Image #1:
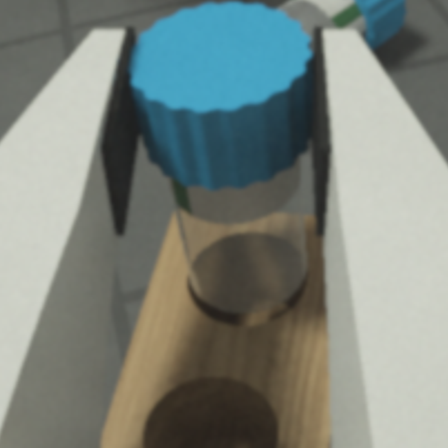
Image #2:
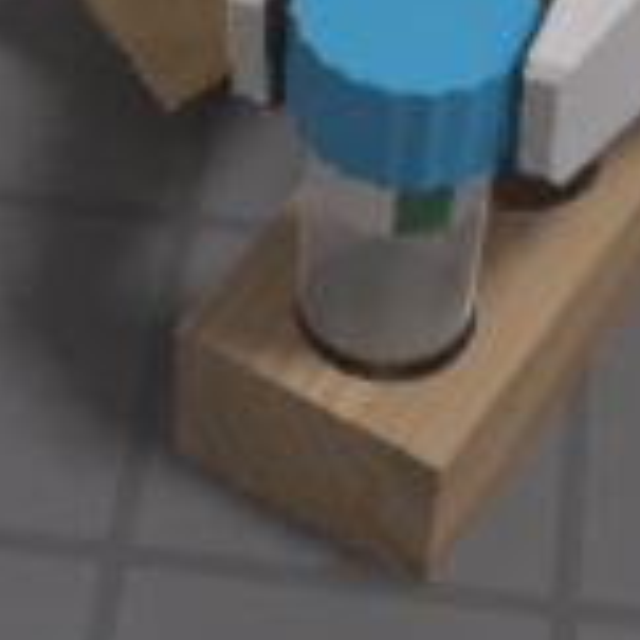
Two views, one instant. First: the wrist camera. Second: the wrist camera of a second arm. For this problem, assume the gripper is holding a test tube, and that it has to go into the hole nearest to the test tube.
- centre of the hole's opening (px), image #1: (247, 276)
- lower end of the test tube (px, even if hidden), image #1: (247, 269)
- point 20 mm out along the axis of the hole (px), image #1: (235, 197)
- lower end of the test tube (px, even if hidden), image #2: (384, 297)
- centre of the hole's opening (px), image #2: (385, 310)
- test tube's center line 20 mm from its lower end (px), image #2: (397, 181)
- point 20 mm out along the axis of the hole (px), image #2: (398, 195)
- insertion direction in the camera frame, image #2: [-0.06, 0.64, 0.76]
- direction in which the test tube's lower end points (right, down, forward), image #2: [-0.06, 0.64, 0.76]
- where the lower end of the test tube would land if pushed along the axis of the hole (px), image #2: (383, 309)
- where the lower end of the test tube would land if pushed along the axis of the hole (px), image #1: (249, 277)
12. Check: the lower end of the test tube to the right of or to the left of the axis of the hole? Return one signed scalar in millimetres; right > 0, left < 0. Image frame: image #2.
-0.3
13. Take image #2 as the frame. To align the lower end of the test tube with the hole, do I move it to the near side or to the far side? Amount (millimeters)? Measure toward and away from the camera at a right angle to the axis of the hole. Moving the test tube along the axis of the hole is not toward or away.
0.2 mm to the near side
